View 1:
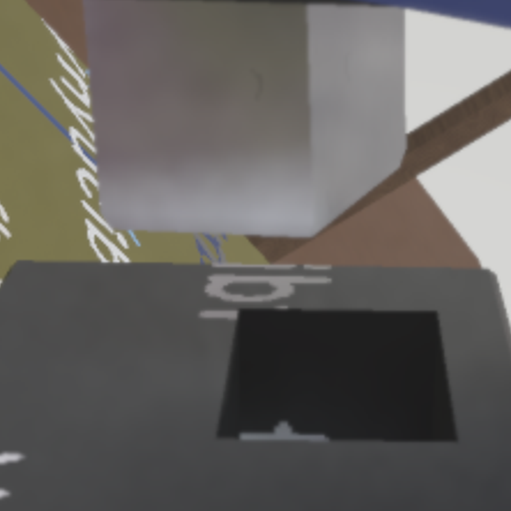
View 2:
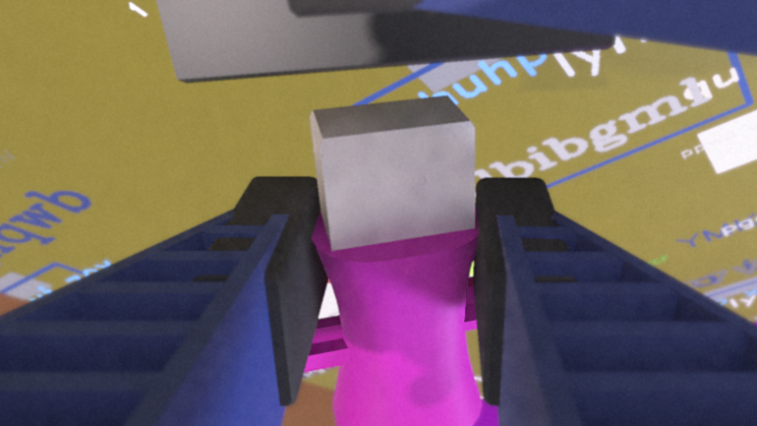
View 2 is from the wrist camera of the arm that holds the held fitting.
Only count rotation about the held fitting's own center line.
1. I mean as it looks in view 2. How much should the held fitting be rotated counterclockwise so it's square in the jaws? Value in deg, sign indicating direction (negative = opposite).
-15.3
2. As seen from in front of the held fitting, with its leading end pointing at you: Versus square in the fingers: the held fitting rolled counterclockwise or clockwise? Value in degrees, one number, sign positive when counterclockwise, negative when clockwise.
15.3
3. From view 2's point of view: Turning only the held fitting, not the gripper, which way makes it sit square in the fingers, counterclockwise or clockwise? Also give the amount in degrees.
15.3° clockwise
